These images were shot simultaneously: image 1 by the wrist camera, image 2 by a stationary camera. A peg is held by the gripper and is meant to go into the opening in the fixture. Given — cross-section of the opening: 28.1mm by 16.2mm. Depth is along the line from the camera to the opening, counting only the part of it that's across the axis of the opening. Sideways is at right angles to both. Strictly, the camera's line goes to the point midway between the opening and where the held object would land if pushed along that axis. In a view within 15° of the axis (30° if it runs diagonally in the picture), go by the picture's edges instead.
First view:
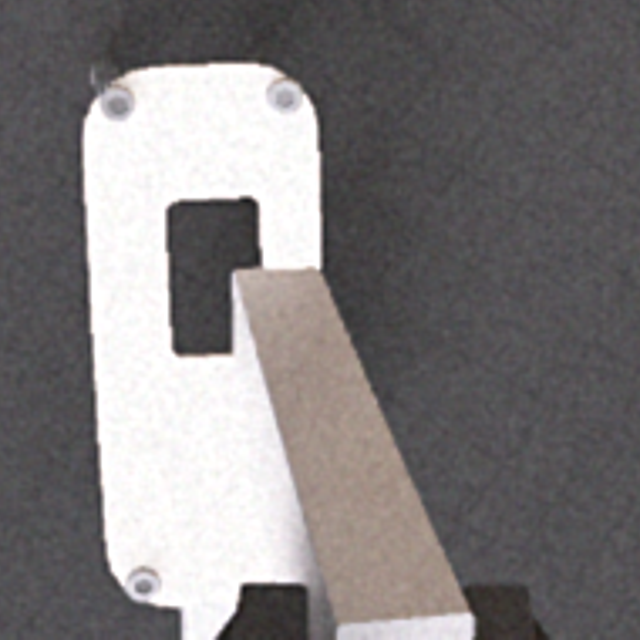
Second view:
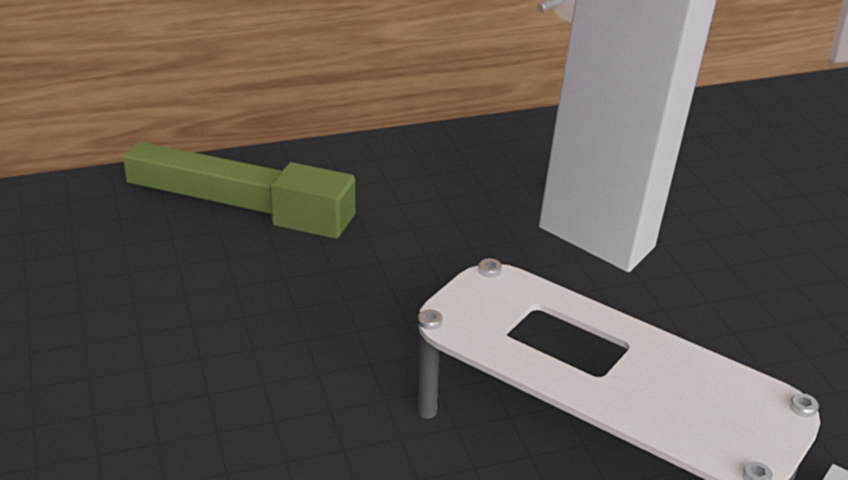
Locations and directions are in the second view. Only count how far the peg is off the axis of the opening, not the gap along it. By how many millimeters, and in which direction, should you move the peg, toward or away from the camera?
3.5 mm toward the camera

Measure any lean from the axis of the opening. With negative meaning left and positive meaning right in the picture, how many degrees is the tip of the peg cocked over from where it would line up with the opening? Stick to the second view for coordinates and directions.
-2.9°

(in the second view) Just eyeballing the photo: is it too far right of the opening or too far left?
It's too far right.

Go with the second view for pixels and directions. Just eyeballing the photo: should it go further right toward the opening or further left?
It should go further left.

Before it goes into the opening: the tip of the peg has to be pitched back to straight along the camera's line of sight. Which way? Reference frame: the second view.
Toward the lens

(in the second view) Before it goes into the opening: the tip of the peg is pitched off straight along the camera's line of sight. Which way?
Away from the lens
